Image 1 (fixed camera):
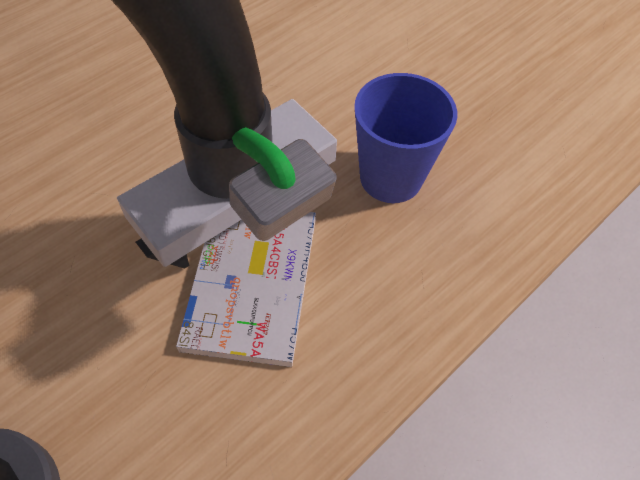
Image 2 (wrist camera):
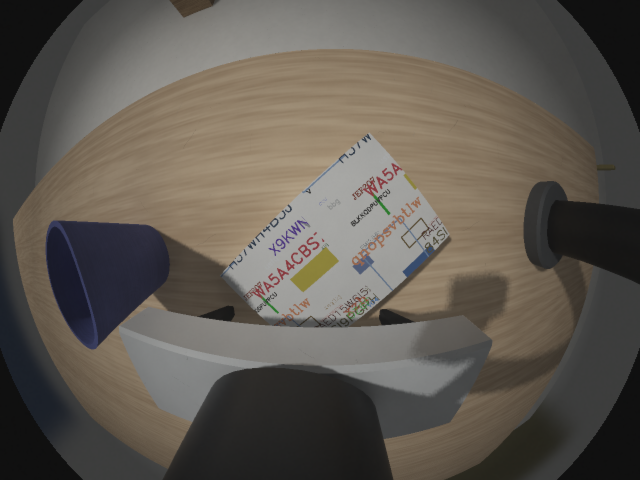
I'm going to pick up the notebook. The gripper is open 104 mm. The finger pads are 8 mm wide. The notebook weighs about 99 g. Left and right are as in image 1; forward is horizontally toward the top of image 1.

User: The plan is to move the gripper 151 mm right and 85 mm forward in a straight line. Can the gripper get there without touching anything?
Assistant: No.
